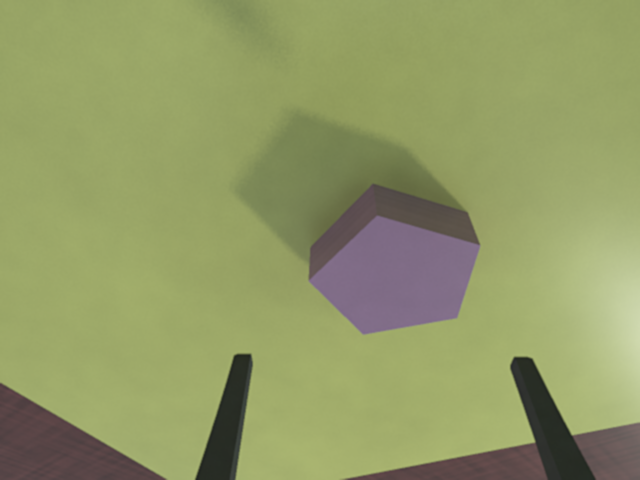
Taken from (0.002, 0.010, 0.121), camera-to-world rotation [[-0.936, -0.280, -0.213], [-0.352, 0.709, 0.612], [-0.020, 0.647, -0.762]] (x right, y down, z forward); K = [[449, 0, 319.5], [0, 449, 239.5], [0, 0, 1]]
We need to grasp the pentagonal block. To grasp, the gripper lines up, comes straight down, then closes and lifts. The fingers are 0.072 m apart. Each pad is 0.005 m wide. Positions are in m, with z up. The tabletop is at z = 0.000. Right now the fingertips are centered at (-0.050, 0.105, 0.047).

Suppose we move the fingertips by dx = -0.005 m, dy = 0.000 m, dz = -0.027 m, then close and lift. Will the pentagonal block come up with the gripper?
No.

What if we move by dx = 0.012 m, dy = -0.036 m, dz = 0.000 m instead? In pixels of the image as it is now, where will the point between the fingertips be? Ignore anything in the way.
(404, 259)

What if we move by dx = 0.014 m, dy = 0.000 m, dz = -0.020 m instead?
(332, 293)
